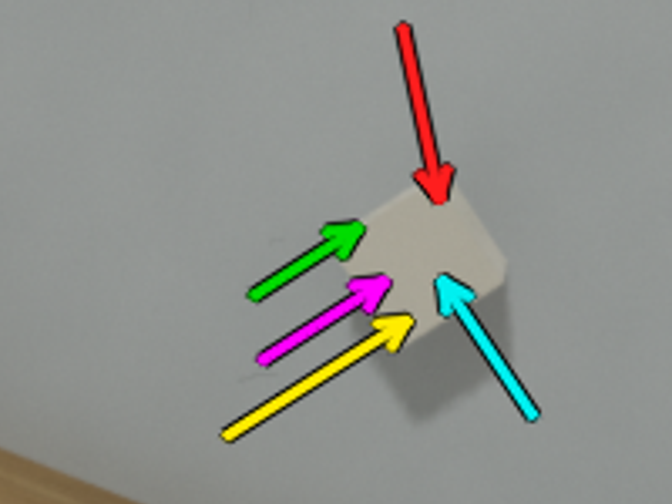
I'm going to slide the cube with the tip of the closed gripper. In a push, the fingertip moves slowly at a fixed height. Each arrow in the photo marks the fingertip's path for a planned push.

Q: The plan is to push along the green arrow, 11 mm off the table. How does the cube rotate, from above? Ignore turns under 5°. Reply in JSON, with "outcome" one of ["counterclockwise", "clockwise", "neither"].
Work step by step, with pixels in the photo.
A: The push goes from [254, 295] to [357, 228].
In the photo, it goes mostly right.
The center of mass is at [422, 254].
The push's line passes above the center of mass.
Pushing right, above the center of mass, turns it clockwise.
Answer: {"outcome": "clockwise"}
